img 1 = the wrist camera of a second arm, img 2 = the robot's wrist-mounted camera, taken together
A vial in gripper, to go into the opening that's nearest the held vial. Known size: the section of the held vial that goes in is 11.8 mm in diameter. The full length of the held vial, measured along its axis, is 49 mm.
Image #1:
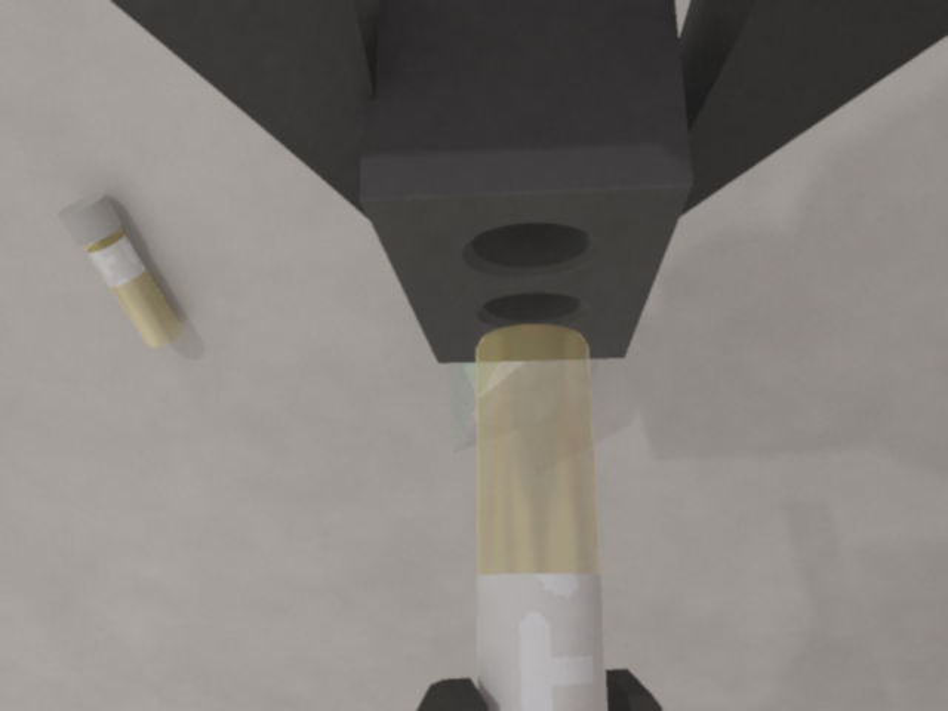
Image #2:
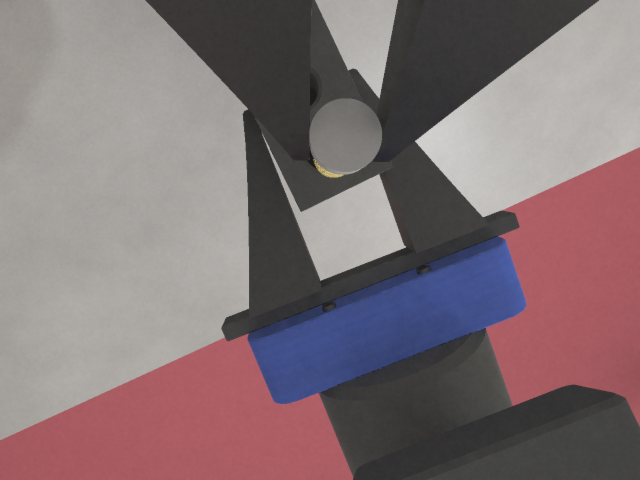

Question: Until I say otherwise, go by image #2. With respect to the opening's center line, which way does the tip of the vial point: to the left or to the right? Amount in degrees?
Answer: 0°
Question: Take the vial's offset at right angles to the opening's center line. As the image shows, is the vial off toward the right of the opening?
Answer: Yes
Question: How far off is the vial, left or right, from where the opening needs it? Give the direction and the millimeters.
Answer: 2.0 mm right
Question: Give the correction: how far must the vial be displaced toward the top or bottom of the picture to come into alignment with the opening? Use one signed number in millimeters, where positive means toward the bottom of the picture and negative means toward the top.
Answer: -3.8 mm
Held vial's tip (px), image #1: (531, 340)
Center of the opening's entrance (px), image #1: (530, 253)
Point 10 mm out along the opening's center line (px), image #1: (533, 336)
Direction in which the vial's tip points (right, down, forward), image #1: [-0.01, -0.96, 0.28]
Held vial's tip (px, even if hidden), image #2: (333, 157)
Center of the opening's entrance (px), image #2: (325, 148)
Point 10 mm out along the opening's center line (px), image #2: (326, 144)
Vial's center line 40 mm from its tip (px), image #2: (342, 140)
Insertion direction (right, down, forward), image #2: [-0.02, -0.07, 1.00]
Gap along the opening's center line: 11.8 mm
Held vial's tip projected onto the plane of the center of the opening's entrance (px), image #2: (332, 160)
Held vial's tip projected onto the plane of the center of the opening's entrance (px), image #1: (528, 238)
